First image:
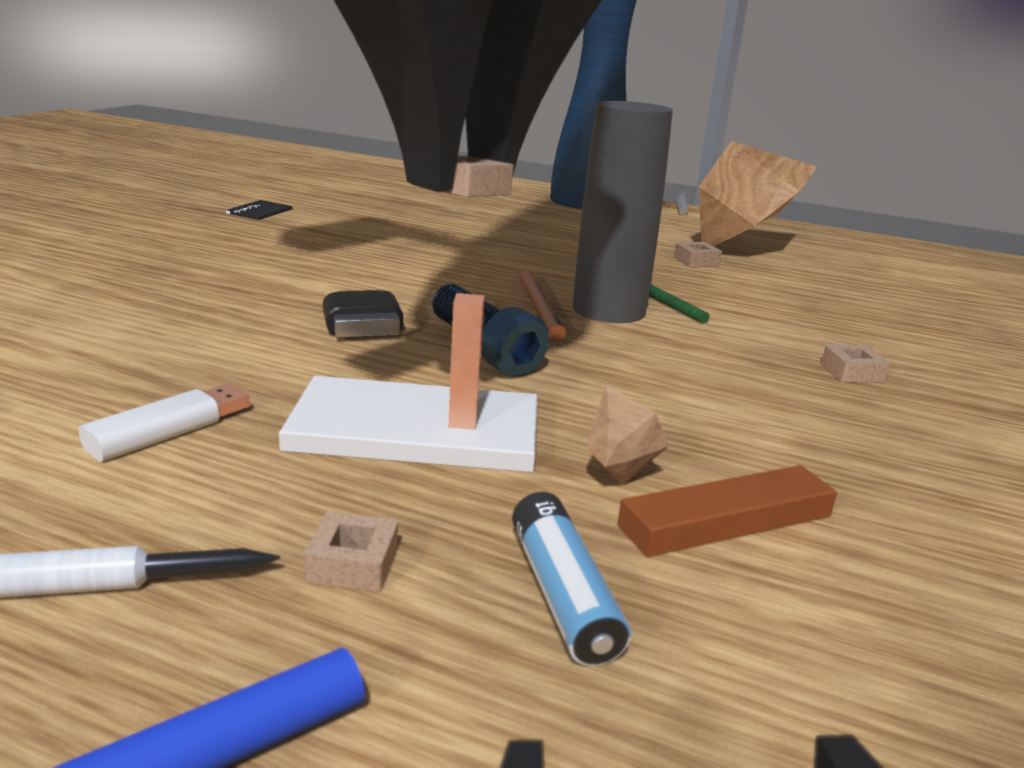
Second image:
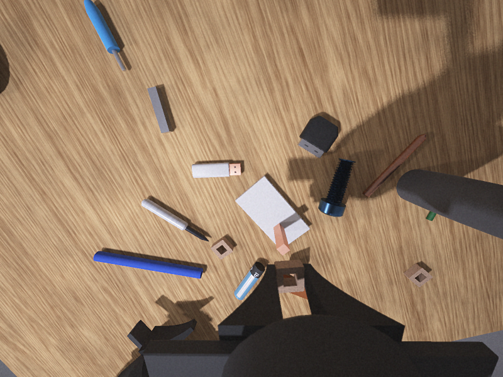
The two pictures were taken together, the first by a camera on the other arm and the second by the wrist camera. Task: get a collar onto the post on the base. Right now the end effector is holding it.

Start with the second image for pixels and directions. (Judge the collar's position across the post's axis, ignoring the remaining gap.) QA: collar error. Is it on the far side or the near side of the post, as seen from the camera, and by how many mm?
Near side, 2.9 mm
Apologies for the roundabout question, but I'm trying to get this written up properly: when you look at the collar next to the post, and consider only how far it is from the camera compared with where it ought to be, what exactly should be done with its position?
Move it farther from the camera
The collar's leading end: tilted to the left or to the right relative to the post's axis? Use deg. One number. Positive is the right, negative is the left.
-5.7
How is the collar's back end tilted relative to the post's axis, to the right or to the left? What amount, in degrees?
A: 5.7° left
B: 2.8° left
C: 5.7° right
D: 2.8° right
C
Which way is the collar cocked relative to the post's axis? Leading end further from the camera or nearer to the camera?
Further
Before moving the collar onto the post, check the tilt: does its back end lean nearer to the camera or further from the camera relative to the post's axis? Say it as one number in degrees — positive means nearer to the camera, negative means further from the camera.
1.8
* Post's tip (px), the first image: (469, 299)
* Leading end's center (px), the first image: (465, 191)
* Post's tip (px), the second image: (283, 249)
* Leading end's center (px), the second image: (287, 272)
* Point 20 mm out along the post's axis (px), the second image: (286, 264)
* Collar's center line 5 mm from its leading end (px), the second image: (289, 276)
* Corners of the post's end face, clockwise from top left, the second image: (276, 249), (284, 243), (290, 250), (282, 255)
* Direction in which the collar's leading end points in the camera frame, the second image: [-0.05, -0.21, 0.98]
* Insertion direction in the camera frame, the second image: [0.04, -0.26, 0.97]
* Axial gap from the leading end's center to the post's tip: 31.9 mm
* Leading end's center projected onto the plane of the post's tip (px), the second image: (282, 246)
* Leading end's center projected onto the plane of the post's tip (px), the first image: (460, 297)
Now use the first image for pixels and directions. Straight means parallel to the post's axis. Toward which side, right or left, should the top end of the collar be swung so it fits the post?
left
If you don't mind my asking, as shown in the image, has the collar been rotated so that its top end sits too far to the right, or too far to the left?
Its top end sits 1.6° too far to the right.
